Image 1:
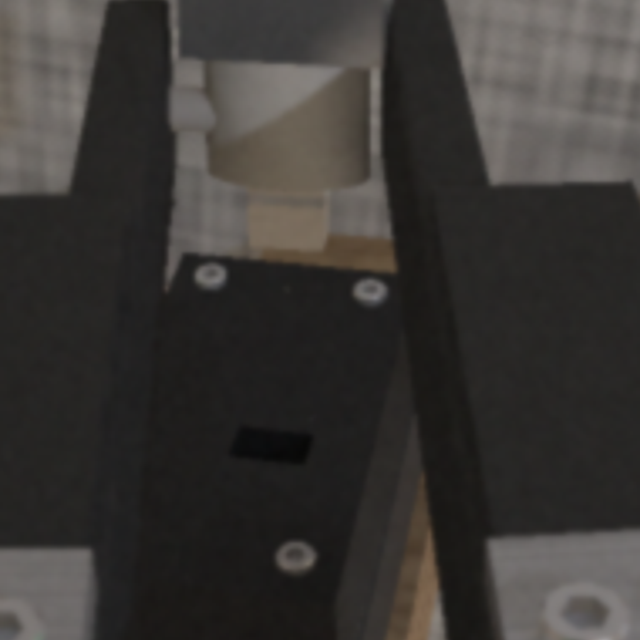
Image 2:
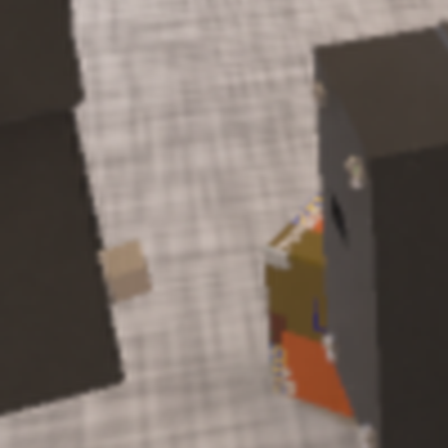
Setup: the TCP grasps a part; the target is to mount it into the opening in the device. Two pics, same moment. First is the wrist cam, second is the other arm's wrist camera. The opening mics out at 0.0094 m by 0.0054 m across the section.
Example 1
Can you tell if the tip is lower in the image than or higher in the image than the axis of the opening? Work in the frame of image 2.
lower

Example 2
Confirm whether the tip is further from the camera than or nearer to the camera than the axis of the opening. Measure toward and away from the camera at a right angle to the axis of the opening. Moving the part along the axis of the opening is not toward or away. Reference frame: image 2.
further

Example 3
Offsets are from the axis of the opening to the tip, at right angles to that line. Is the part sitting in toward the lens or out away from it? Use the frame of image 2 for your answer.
out
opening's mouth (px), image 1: (271, 445)
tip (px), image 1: (288, 240)
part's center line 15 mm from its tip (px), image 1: (287, 115)
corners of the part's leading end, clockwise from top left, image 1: (257, 229), (326, 234), (321, 251), (250, 246)
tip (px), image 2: (145, 264)
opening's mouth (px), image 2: (338, 218)
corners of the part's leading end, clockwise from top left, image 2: (139, 239), (146, 261), (152, 289), (145, 267)
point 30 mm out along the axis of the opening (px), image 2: (139, 257)
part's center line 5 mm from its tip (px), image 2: (112, 275)
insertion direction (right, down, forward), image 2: [0.95, -0.14, 0.28]
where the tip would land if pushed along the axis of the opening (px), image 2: (334, 226)
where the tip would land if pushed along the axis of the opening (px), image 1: (302, 427)
